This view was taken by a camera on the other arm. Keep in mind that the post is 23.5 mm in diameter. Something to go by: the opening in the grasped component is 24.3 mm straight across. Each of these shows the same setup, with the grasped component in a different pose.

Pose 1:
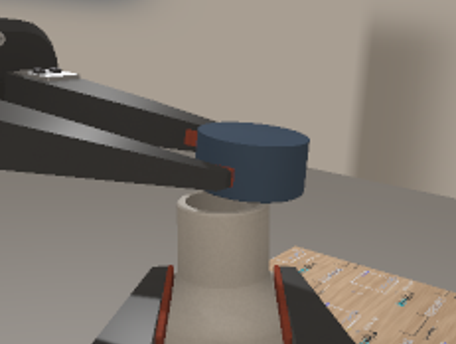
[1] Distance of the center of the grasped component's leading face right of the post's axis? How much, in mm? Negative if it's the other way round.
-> 6.5
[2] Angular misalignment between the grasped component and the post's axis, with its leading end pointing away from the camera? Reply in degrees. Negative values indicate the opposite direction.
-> 1.6
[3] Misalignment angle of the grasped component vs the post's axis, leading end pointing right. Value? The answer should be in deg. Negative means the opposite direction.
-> -5.4
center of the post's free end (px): (223, 200)
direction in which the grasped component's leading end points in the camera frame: [-0.09, 0.98, 0.15]

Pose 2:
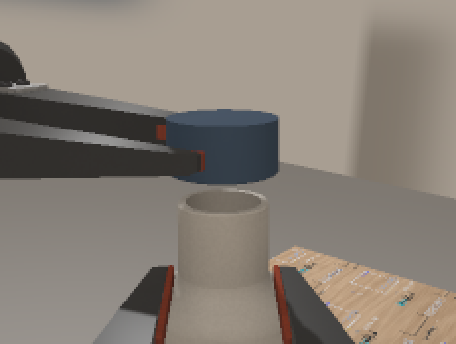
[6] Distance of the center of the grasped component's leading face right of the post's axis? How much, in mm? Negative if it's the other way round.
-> 0.0
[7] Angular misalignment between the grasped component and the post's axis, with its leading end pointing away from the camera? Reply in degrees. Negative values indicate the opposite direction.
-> 0.0
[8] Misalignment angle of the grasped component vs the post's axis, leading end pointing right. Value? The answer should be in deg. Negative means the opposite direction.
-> 0.0
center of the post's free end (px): (223, 200)
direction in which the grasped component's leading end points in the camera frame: [0.01, 0.99, 0.13]
